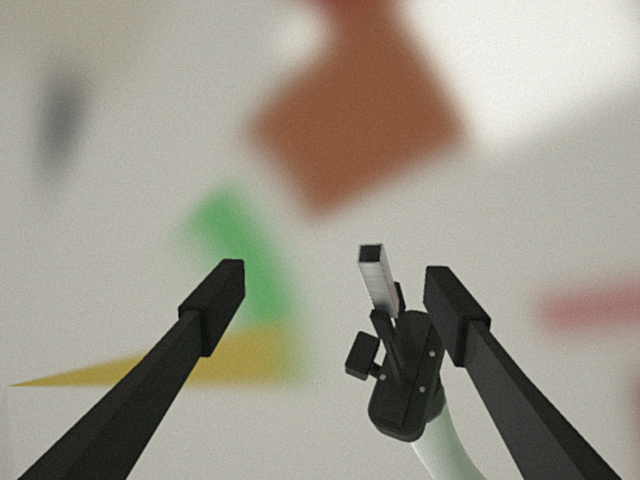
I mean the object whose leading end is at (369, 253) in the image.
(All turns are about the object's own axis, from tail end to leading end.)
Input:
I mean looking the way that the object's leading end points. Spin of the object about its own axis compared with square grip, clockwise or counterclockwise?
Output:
Clockwise
